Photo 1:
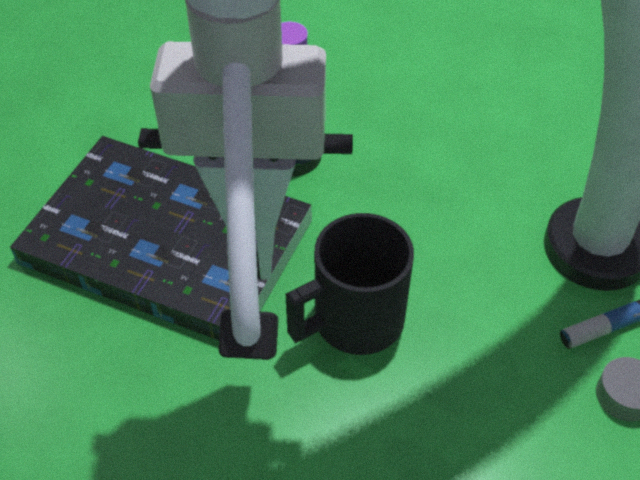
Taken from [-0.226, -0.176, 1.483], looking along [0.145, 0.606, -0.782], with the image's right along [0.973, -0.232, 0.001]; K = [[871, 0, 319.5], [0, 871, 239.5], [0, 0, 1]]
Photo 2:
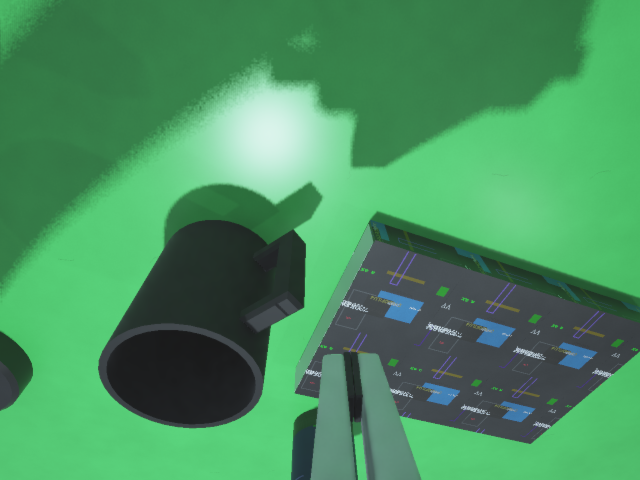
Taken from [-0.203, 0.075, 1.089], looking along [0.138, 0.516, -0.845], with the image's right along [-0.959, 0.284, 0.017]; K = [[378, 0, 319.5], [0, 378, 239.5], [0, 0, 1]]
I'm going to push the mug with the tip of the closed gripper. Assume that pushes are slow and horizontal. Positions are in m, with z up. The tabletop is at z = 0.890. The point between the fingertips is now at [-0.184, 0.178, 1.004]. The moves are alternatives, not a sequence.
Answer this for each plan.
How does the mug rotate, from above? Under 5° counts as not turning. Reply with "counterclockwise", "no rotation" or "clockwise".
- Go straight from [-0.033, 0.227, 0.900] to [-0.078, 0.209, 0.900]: no rotation
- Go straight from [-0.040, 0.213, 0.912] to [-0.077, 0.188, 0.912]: clockwise
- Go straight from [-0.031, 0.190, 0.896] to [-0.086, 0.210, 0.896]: counterclockwise
